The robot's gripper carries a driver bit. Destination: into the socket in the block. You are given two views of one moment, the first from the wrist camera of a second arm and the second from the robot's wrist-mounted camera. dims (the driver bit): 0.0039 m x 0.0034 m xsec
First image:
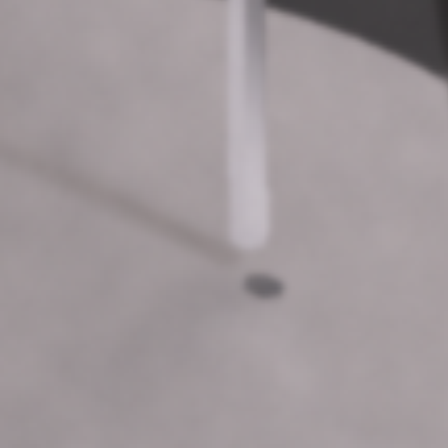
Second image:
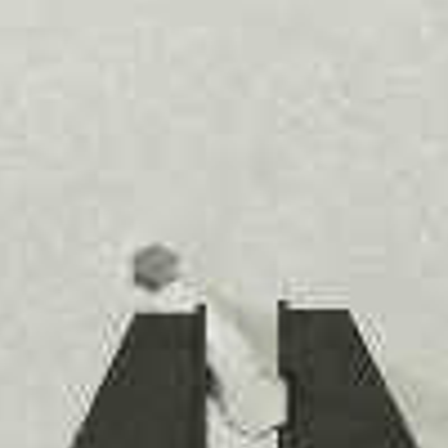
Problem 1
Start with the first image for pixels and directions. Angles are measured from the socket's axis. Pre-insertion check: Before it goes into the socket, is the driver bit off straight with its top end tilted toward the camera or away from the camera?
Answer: Its top end is tilted 7° toward the camera.
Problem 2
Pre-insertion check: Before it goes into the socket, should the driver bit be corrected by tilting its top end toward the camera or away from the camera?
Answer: Its top end should be tilted 7° away from the camera.
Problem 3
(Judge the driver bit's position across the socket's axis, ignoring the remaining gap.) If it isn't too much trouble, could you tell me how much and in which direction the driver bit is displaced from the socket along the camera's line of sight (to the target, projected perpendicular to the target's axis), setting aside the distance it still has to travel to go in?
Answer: 2.2 mm away from the camera
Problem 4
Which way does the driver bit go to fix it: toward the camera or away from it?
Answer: Toward the camera, 2.2 mm.
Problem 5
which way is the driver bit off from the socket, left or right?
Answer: left
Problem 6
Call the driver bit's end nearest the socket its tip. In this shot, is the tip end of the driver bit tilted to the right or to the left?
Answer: It's tilted to the right.
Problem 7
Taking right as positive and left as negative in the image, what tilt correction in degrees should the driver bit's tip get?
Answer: -6°
